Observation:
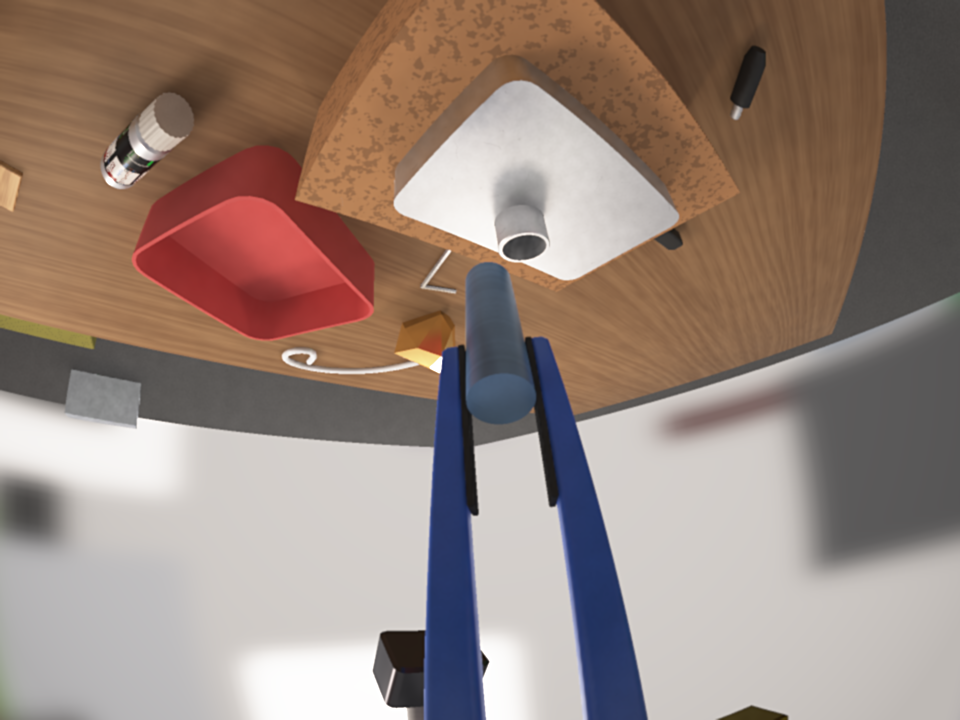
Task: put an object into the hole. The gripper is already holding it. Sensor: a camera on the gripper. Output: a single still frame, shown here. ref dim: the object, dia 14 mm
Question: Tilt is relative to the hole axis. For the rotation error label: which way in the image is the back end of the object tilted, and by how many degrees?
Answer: Right, 2°
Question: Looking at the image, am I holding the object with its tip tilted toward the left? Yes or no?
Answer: Yes
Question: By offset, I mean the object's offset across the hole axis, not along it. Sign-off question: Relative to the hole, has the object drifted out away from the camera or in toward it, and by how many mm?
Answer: In toward the camera, 4 mm
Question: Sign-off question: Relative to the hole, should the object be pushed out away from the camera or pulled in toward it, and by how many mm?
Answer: Out away from the camera, 4 mm
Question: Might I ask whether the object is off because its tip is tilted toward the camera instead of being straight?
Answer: No
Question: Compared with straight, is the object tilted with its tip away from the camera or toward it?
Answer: It's tilted with its tip away from the camera.
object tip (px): (488, 282)
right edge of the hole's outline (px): (546, 245)
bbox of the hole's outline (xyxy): [502, 234, 546, 260]
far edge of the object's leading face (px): (492, 301)
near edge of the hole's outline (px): (523, 234)
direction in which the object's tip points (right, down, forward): [-0.04, -0.61, 0.79]
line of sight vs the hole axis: 56 degrees
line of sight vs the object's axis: 27 degrees
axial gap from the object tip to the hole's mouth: 13 mm
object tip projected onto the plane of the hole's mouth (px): (483, 247)
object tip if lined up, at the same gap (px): (530, 282)
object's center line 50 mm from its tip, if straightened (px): (508, 448)
